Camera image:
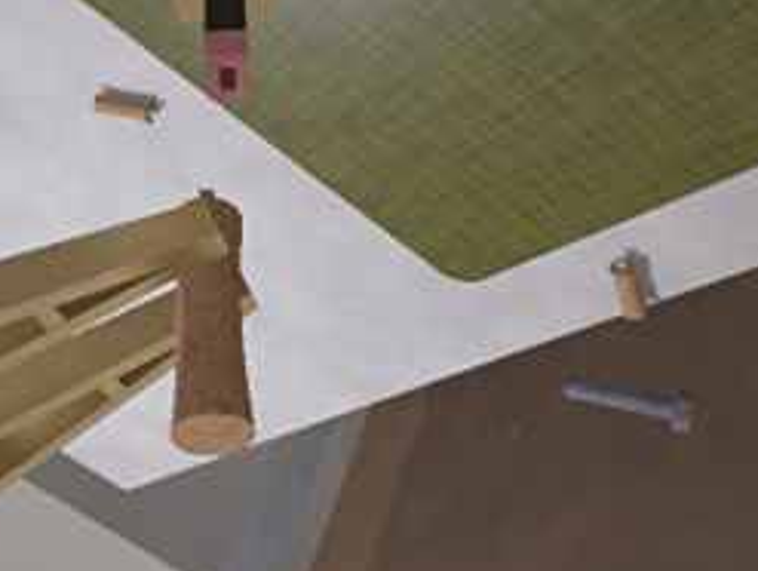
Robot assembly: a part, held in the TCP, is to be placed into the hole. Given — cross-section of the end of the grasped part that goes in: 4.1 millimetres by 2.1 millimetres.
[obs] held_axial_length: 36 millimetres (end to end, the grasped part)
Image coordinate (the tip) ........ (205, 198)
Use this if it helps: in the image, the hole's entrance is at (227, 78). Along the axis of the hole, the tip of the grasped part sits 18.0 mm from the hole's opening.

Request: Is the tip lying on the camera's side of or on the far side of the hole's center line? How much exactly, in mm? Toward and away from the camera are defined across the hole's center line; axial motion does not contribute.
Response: 5.8 mm to the far side
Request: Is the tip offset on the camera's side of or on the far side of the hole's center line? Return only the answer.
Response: far side
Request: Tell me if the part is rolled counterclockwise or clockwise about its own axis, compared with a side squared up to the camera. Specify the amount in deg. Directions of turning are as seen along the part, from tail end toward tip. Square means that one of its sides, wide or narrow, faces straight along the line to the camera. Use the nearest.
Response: Can't tell exactly from this view: probably between 24.0 degrees clockwise and 10.0 degrees counterclockwise. A closer look or another angle would help.
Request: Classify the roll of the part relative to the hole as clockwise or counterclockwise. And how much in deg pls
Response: Can't tell exactly from this view: somewhere between 21.0 degrees clockwise and 13.0 degrees counterclockwise. I'd look again from closer, or from another side.
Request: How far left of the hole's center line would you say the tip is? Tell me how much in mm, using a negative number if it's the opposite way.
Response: 3.7
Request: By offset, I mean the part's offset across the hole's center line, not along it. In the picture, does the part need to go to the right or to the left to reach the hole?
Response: It needs to go to the right.
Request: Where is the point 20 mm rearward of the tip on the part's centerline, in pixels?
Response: (209, 317)
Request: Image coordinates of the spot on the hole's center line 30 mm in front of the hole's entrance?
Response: (234, 239)
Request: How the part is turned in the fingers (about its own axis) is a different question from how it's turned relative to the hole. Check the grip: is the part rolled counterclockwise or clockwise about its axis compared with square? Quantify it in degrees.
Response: Can't tell exactly from this view: somewhere between 34.0 degrees clockwise and 0.0 degrees. A closer look or another angle would help.
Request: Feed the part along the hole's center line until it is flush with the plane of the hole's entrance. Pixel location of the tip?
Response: (204, 108)
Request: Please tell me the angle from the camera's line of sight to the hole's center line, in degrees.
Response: 41.5
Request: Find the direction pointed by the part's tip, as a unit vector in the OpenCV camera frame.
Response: [-0.01, -0.80, 0.60]
